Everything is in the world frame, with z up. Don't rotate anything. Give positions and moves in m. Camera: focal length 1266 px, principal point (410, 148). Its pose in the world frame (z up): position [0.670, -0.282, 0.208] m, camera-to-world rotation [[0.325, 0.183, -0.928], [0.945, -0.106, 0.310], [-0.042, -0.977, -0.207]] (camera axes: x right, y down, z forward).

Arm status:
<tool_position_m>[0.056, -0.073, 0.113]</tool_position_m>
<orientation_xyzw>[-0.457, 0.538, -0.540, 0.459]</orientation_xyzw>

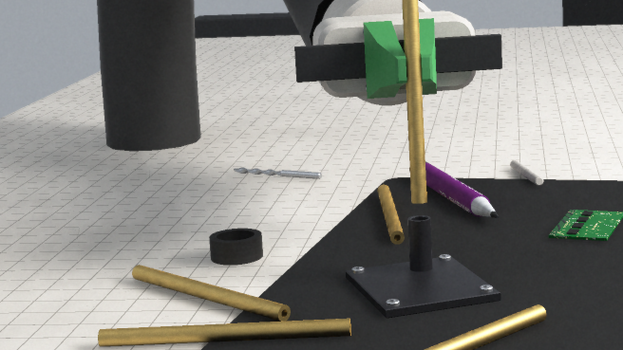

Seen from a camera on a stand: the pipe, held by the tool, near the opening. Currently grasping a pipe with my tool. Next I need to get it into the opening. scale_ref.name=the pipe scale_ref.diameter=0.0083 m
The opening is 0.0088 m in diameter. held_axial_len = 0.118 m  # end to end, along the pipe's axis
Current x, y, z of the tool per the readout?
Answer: [0.056, -0.073, 0.113]
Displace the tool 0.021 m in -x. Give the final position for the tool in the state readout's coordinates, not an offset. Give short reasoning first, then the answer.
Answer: Now at [0.056, -0.073, 0.113]
Move by [-0.021, 0.000, 0.000]
x: 0.056 - 0.021 = 0.035
y: -0.073 + 0.000 = -0.073
z: 0.113 + 0.000 = 0.113
=> [0.035, -0.073, 0.113]
